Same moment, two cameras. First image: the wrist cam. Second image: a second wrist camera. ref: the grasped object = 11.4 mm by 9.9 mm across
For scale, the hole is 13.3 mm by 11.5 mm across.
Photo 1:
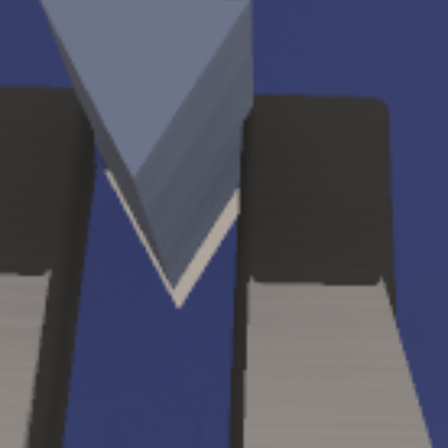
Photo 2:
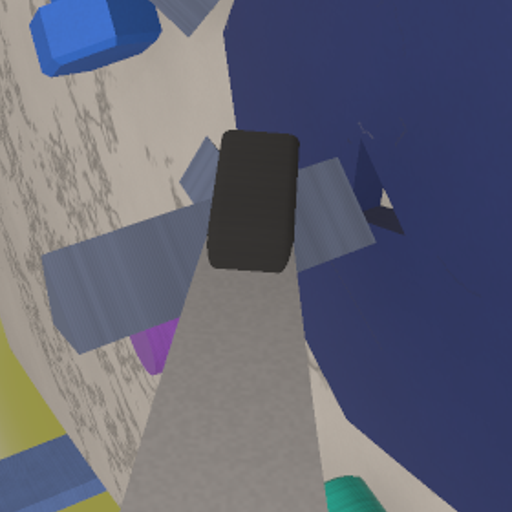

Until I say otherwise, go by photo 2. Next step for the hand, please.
It's lined up and straight, so guide it straight in.
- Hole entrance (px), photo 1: (182, 208)
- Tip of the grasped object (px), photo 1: (176, 201)
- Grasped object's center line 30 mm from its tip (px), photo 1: (149, 93)
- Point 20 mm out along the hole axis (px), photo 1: (167, 146)
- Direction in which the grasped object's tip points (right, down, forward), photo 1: [-0.13, 0.27, 0.95]
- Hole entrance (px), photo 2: (371, 196)
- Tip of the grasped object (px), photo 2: (347, 208)
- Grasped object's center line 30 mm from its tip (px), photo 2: (120, 289)
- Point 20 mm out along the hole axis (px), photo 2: (227, 247)
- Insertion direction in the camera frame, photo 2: [0.80, -0.29, 0.53]
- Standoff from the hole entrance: 4 mm
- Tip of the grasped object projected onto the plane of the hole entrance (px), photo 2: (371, 199)
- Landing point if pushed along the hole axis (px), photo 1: (178, 211)

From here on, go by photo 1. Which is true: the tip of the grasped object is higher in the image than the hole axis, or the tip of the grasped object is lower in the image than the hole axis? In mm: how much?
0 mm
